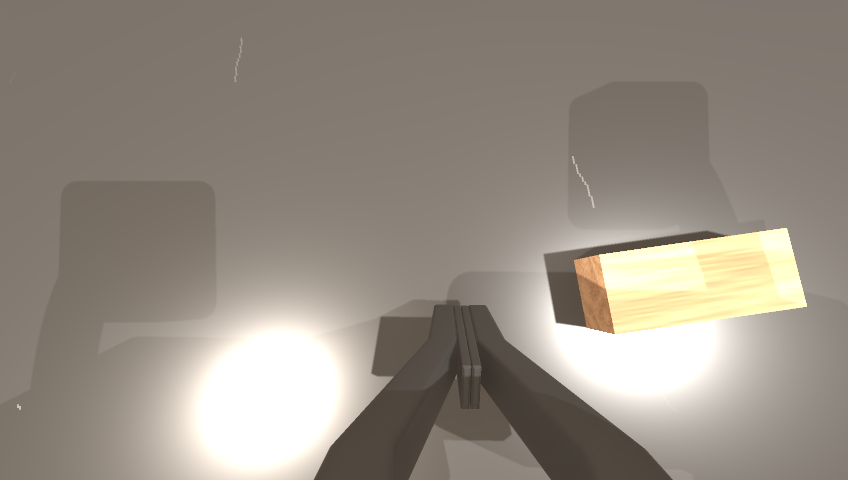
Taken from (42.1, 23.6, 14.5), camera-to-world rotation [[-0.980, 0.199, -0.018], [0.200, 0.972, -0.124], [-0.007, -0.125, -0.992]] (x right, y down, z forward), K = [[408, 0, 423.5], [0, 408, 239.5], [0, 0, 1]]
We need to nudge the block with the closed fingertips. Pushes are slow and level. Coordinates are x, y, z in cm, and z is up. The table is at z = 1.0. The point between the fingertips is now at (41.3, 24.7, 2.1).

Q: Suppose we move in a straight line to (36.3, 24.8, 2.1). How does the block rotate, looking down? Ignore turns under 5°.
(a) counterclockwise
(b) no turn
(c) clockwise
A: b

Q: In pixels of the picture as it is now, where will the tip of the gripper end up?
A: (622, 292)

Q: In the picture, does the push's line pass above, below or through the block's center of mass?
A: Through it

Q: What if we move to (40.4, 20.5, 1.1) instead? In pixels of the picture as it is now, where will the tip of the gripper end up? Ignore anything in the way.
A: (457, 189)
